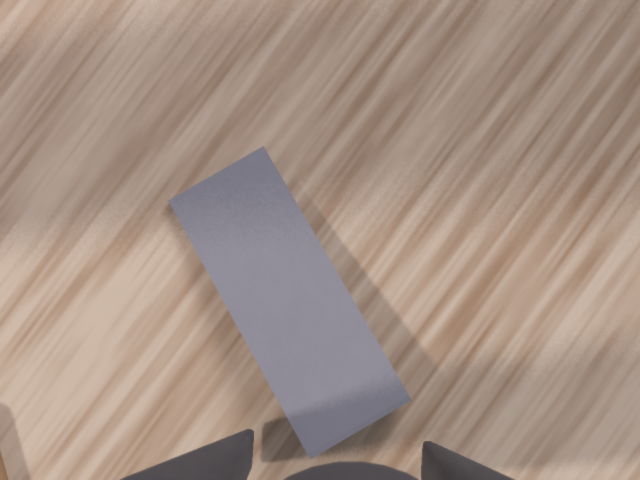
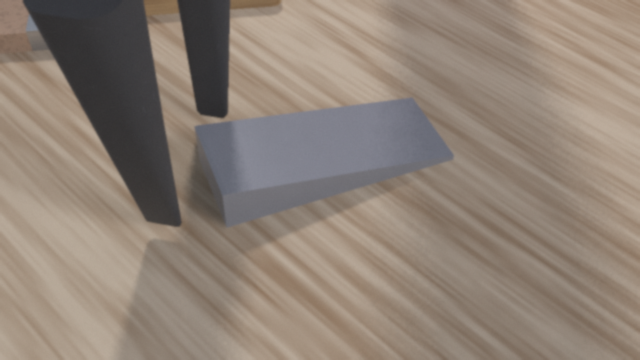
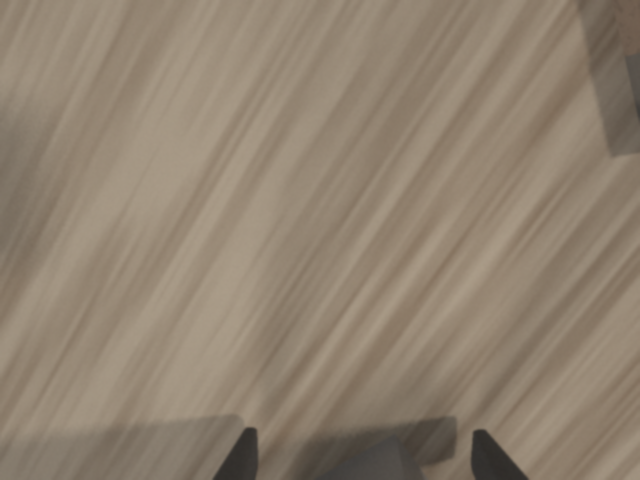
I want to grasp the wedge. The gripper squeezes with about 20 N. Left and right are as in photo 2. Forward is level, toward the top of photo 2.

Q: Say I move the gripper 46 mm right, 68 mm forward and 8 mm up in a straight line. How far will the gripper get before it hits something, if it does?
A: About 22 mm
